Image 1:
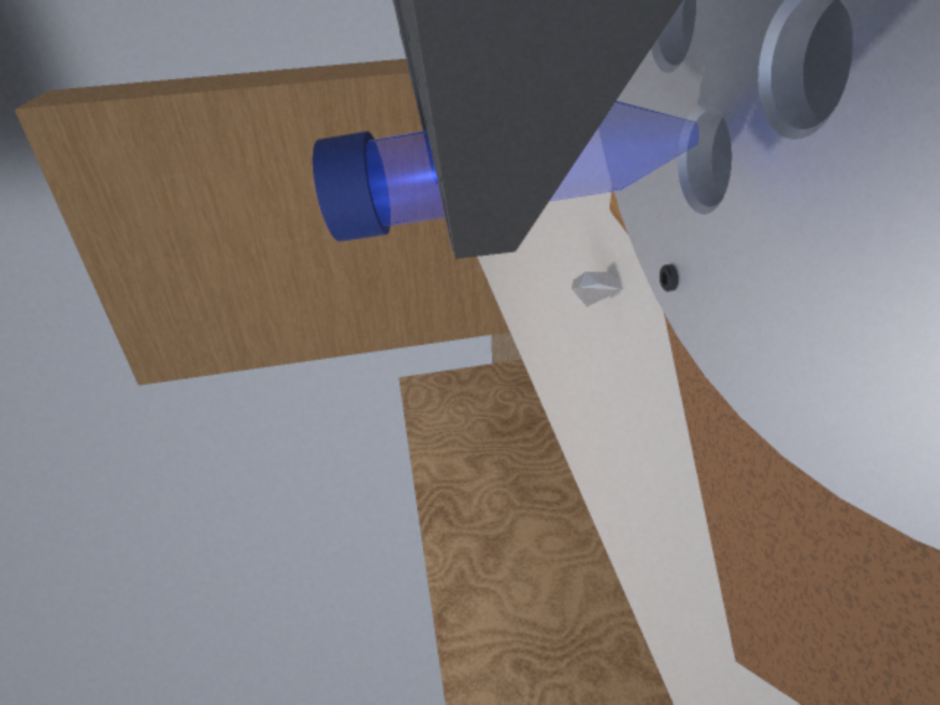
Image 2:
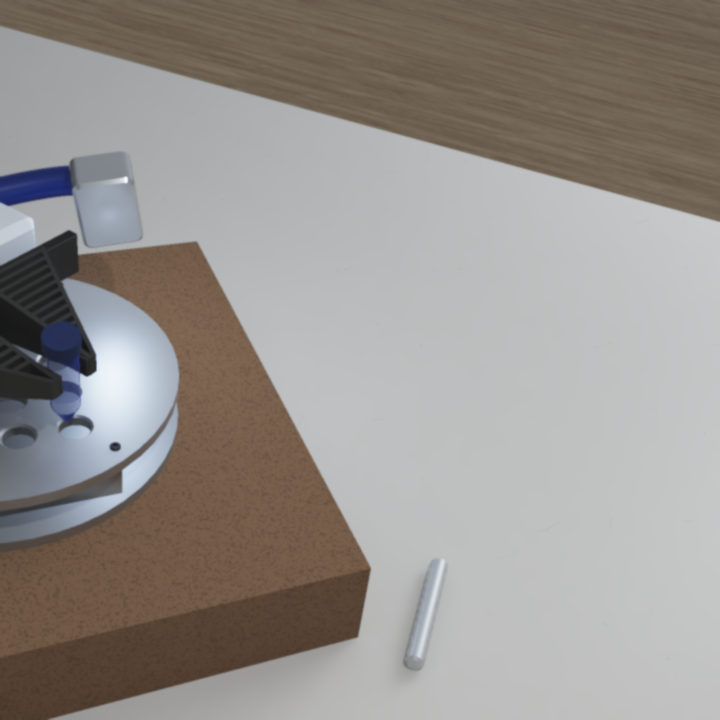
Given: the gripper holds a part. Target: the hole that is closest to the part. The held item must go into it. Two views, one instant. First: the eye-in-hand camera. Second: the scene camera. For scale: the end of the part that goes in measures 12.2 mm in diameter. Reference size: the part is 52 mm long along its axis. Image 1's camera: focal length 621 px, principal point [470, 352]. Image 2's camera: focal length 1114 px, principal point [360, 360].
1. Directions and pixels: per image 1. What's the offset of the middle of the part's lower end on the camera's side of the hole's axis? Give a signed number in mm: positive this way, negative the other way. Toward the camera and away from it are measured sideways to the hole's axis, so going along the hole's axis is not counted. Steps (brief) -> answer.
Image 1: tip at [696, 133], hole at [702, 160]
Image 2: tip at [66, 418], hole at [74, 426]
Let g be the gap along the axis, d the offset away from image 1's camera, and s the offset downward in image 1
s ≈ -3.7 mm
In image 1 it looks 0.8 mm out along the axis: 0.88 g + 0.48 d + 0.01 s = 0.8
In image 2 it looks 3.4 mm out along the axis: 0.75 g - 0.64 d - 0.16 s = 3.4
Solving: g = 2.0 mm, d = -2.0 mm
Final answer: 2.0

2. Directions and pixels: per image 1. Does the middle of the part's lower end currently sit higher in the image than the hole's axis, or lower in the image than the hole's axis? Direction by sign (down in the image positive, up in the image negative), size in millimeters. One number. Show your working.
Tip at [696, 133], hole at [702, 160]
Gap along the axis ≈ 2.0 mm
Pushed straight in, it lands at [709, 132]
Its miss has a component of 27.5 px up in the image
Scale that way ≈ 7.43 px/mm
Offset = 27.5 / 7.43 = 3.7 mm
Final answer: -3.7

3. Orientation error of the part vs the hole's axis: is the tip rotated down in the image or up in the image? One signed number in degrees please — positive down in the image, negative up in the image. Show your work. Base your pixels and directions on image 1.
Tip at [696, 133]
50 mm back along its center line: [345, 189]
If it were straight, that would be at [330, 173]
The difference has a component of 16.6 px down in the image
At about 7.62 px/mm, that's 16.6 / 7.62 = 2.2 mm
Its tail end leans asin(2.2 / 50) = 3° that way, so its tip points up in the image
Final answer: -3

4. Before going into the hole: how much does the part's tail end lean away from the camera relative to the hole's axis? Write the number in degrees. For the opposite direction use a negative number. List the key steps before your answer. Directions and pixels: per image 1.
If it were straight, the part would be seen about 62° from end-on
It's seen about 74° from end-on
Its tail end leans 74 - 62 = 12° away from the camera, so its tip points toward the camera
Final answer: 12
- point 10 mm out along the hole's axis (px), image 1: [636, 167]
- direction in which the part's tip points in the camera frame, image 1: [0.99, -0.13, -0.09]
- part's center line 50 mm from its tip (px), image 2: [61, 339]
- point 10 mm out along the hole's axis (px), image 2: [74, 408]
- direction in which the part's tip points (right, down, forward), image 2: [-0.16, 0.64, 0.75]
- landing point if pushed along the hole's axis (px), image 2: [66, 422]

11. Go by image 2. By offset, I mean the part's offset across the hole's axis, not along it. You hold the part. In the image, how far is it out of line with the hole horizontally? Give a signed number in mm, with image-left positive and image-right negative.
+3.1 mm
